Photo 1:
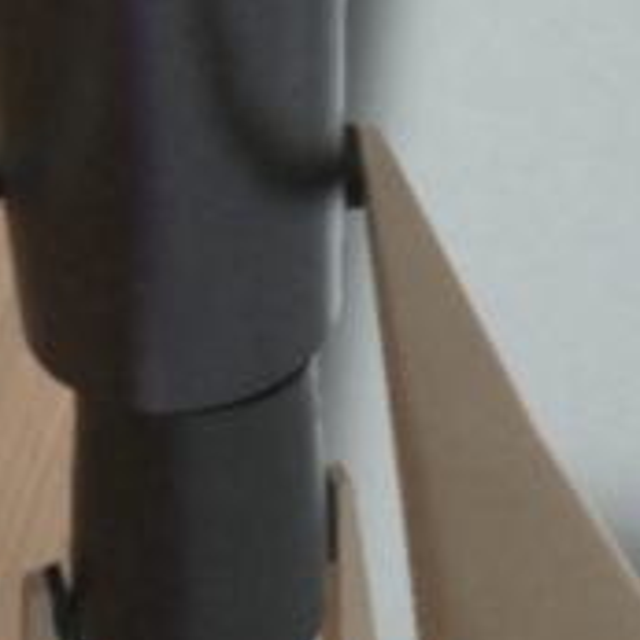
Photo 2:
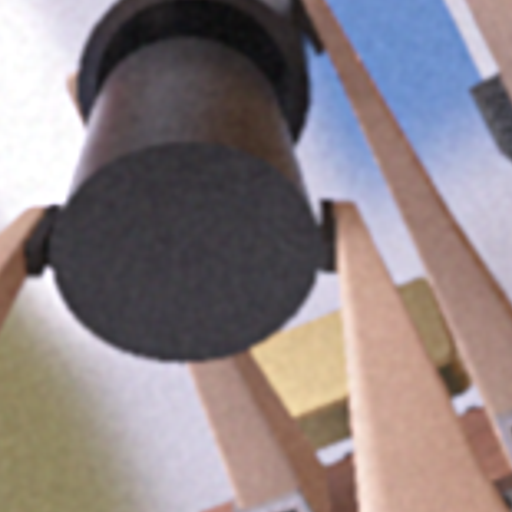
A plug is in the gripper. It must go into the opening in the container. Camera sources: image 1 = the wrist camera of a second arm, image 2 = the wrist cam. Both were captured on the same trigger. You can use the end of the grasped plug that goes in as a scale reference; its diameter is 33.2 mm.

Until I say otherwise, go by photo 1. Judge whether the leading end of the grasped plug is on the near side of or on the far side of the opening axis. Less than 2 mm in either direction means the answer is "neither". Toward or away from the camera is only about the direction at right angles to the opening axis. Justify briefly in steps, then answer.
Photo 1: leading end at (197, 342), opening at (182, 293)
Photo 2: leading end at (188, 122), opening at (194, 93)
Let g be the gap along the axis, d the offset away from photo 1's camera, and s the offset to the right in photo 1
s ≈ 1.5 mm
In photo 1 it looks 6.2 mm out along the axis: 0.77 g - 0.63 d = 6.2
In photo 2 it looks 0.6 mm across the axis (right is positive): -0.59 d - 0.81 s = 0.6
Solving: g = 5.5 mm, d = -3.1 mm
Answer: near side
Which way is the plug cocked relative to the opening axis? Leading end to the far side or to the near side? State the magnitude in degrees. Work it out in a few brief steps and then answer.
Leading end at (197, 342)
30 mm back along its center line: (199, 538)
If it were straight, that would be at (207, 507)
The difference has a component of 32.1 px to the near side
At about 6.11 px/mm, that's 32.1 / 6.11 = 5.3 mm
Its back end leans asin(5.3 / 30) = 10° that way, so its leading end points to the far side
Answer: 10° to the far side
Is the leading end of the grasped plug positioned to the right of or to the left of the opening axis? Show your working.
Leading end at (197, 342), opening at (182, 293)
Gap along the axis ≈ 5.5 mm
Pushed straight in, it lands at (195, 308)
Its miss has a component of 11.7 px right
Scale that way ≈ 8.02 px/mm
Offset = 11.7 / 8.02 = 1.5 mm
Answer: right
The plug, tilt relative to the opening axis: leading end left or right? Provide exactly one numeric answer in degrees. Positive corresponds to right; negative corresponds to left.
3
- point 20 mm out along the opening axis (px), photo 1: (190, 409)
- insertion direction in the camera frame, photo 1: [0.00, -0.90, -0.44]
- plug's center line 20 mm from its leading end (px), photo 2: (188, 184)
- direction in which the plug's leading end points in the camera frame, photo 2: [-0.12, -0.47, 0.87]
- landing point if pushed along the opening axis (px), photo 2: (191, 111)
